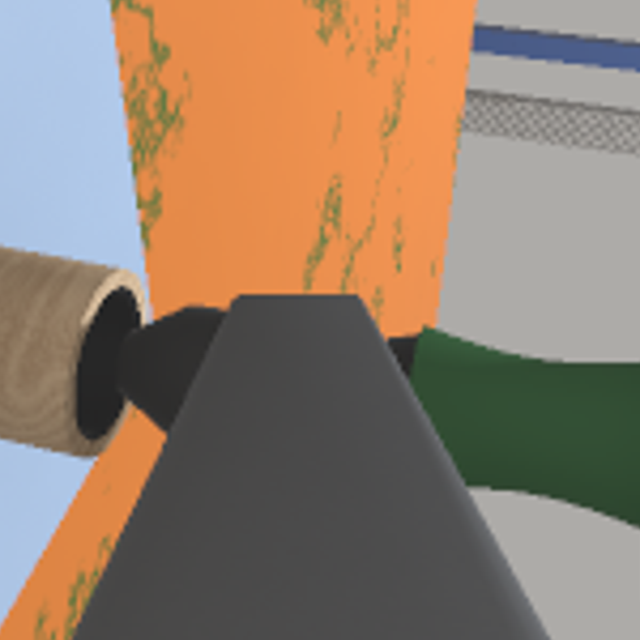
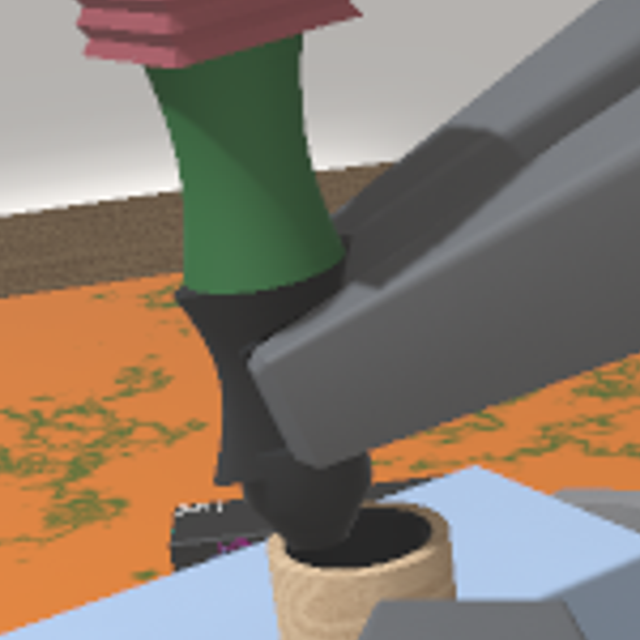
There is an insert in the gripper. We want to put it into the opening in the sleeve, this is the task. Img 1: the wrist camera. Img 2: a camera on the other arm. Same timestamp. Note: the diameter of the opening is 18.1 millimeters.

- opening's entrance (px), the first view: (109, 363)
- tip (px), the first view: (127, 361)
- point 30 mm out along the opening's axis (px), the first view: (339, 411)
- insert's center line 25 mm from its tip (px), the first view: (316, 391)
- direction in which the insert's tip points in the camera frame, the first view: [-0.97, -0.11, 0.23]
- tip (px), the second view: (318, 536)
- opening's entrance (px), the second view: (358, 537)
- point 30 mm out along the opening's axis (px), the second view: (330, 316)
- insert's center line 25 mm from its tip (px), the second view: (282, 358)
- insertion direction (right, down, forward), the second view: [0.10, 0.94, 0.33]
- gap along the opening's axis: 0.4 mm
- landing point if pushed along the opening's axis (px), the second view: (319, 539)
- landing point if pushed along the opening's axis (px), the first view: (124, 361)

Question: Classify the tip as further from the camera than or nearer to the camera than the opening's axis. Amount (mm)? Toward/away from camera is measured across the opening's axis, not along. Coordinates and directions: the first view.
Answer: 5.1 mm further

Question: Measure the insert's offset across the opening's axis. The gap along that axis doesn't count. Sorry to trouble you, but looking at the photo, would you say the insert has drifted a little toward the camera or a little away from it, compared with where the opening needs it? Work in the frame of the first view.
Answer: away

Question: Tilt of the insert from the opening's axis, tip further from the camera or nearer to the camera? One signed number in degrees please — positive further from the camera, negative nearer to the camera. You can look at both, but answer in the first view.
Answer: -3

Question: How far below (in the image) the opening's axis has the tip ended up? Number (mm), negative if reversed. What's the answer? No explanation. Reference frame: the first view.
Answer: -0.7

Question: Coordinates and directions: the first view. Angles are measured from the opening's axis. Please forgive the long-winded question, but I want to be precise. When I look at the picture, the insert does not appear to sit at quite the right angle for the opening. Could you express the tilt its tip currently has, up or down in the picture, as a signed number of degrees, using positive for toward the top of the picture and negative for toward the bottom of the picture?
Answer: -3°

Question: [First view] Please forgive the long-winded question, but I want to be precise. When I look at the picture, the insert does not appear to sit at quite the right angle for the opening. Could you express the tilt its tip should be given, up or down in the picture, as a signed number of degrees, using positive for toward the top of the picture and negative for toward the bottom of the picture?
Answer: +3°
